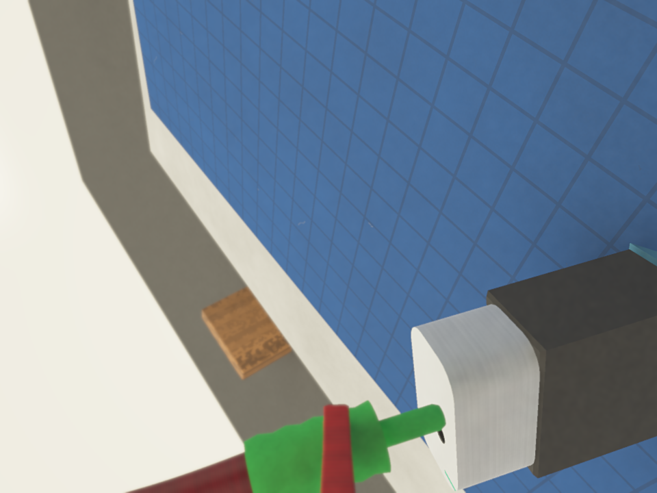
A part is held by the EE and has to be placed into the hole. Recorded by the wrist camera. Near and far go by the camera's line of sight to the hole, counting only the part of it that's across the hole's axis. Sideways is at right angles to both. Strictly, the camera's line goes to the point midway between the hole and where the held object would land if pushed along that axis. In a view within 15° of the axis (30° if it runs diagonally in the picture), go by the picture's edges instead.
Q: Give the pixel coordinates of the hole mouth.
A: (440, 432)
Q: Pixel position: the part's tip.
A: (441, 415)
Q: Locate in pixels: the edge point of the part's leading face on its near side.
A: (444, 414)
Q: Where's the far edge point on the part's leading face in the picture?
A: (439, 416)
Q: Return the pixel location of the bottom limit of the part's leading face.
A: (445, 425)
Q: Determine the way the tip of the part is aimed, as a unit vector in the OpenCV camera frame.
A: [0.96, -0.25, 0.16]
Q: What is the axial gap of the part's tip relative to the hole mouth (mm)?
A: 10.4 mm
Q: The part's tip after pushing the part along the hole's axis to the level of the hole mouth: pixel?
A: (490, 399)
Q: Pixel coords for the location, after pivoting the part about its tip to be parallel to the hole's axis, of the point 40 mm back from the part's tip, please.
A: (238, 481)
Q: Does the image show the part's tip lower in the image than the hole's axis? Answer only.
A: no
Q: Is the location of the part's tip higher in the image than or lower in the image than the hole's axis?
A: higher
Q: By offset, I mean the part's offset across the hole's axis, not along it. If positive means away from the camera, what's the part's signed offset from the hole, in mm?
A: -47.3 mm
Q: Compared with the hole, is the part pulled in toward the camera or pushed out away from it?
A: Pulled in
